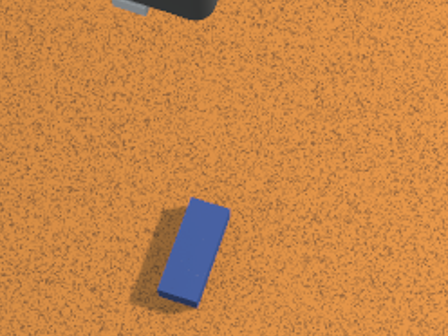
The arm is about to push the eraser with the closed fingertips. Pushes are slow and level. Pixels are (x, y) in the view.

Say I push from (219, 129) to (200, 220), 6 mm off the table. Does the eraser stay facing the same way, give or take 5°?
Yes
